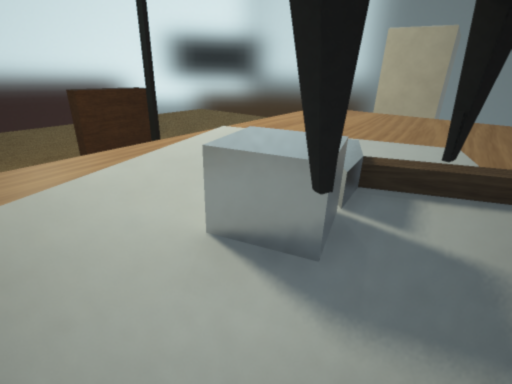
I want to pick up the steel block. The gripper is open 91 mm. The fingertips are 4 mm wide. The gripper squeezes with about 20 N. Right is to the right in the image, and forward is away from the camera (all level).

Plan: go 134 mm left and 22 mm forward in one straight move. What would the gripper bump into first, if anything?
The steel block
